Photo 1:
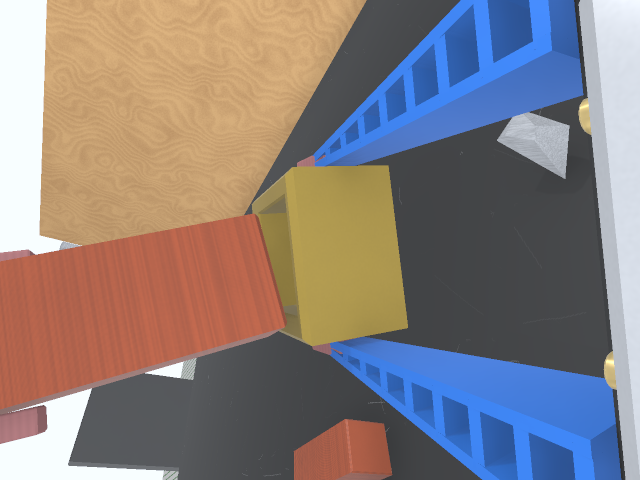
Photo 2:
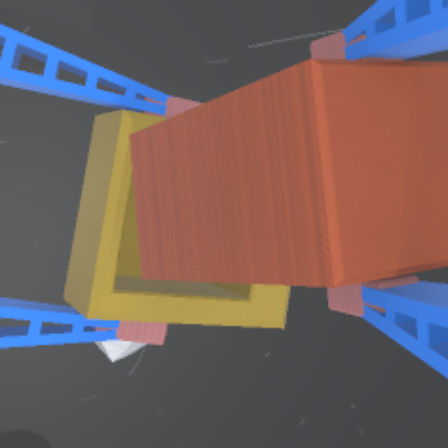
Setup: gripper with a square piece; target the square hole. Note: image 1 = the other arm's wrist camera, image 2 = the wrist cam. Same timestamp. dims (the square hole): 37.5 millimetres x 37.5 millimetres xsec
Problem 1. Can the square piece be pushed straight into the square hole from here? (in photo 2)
Not yet. Swing the square piece's tail end 7.1 degrees down in the image and 2.5 degrees closer to the camera, pivoting on its tip. Twist it 12.7 degrees clockwise, as seen from its tail end. Shift the square piece 6.8 mm down in the image and 1.7 mm farther from the camera. Then slide it straight in.
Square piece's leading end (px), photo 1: (265, 279)
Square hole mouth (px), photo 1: (275, 258)
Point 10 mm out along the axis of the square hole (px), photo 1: (247, 261)
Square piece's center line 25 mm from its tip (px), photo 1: (190, 298)
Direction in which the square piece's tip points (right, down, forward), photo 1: [0.92, -0.21, 0.32]
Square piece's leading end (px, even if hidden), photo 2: (201, 200)
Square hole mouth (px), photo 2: (196, 225)
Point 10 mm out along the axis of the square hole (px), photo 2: (209, 228)
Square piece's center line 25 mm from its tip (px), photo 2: (242, 193)
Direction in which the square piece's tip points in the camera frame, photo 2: [-0.59, 0.12, 0.80]
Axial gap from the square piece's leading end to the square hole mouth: 4.6 mm
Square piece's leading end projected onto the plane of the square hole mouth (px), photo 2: (196, 199)
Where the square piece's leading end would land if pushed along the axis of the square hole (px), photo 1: (278, 278)
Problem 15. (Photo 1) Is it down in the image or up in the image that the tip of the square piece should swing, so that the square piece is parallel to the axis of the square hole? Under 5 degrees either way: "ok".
Down
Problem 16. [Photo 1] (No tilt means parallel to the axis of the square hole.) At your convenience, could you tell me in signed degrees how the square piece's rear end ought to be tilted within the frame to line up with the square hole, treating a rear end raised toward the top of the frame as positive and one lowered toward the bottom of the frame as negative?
+6.9°
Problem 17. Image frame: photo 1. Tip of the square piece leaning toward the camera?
Yes
